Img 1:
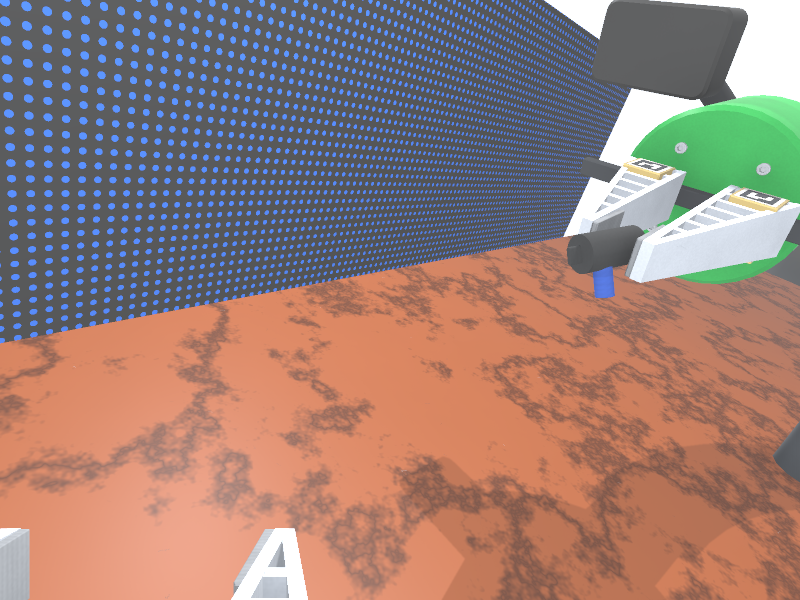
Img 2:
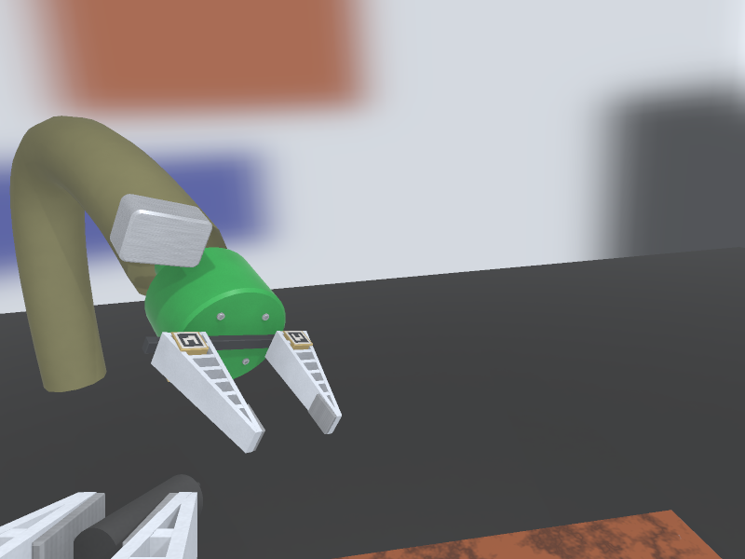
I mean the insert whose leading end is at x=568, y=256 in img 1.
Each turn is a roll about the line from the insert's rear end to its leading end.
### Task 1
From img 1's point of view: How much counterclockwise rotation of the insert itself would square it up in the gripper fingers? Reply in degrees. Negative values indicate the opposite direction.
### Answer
-27
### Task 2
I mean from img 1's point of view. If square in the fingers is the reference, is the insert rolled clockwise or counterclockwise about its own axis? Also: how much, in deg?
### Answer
Counterclockwise, 27°
